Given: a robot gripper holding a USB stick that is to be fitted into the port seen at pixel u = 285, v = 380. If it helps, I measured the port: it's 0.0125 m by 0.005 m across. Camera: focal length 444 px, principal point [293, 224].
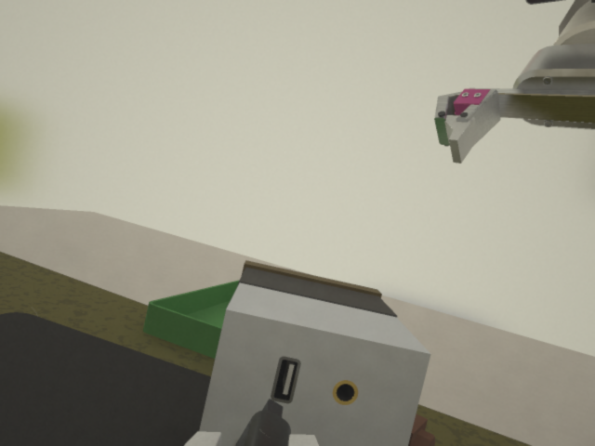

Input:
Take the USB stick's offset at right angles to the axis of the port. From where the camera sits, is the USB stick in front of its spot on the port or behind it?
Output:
behind
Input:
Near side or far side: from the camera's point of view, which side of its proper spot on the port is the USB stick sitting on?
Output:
Far side
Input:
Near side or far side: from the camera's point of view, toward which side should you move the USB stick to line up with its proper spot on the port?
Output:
Near side
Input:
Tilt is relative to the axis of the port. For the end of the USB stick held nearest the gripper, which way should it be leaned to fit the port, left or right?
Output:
right
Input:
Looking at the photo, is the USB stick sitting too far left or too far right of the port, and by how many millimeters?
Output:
Too far left, 5.5 mm
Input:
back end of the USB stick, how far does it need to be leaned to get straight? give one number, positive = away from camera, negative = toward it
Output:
+2°
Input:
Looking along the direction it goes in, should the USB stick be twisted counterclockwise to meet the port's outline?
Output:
Yes.
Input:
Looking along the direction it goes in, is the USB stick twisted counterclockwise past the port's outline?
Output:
No.
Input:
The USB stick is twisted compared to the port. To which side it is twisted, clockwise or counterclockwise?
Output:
Clockwise
